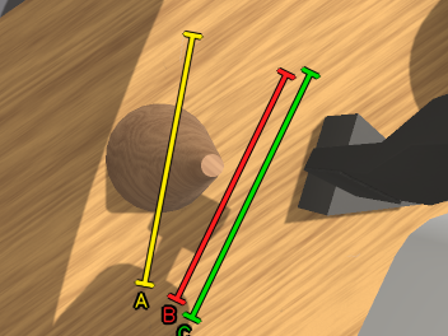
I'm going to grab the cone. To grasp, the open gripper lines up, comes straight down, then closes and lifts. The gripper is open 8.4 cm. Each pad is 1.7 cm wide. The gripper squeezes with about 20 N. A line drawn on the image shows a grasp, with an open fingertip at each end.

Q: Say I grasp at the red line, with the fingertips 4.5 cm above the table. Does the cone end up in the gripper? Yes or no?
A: No
